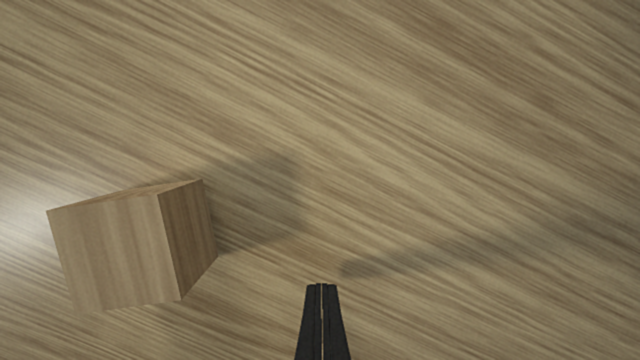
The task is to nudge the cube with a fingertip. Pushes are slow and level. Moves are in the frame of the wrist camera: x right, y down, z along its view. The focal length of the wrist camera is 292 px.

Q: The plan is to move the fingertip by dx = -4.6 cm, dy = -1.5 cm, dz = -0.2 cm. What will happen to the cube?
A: It slides, and turns clockwise by about 15° (seen from above).

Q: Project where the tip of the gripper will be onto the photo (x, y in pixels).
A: [185, 249]
